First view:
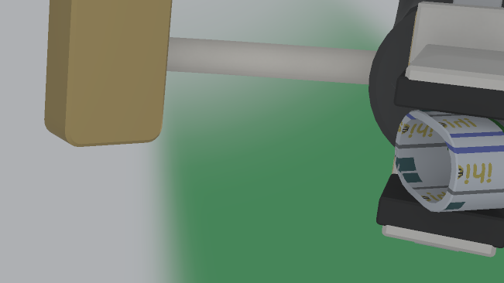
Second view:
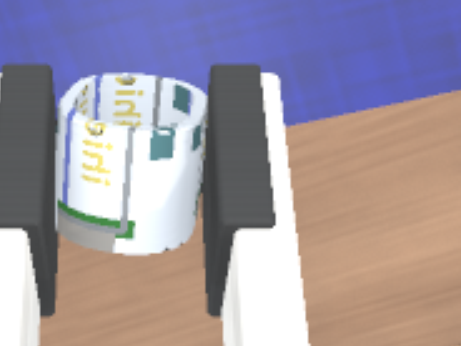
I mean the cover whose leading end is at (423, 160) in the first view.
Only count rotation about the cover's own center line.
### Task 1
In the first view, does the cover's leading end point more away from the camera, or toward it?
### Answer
toward

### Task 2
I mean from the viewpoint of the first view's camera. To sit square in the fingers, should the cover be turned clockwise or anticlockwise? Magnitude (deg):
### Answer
11 deg anticlockwise

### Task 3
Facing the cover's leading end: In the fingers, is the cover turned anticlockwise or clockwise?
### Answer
clockwise
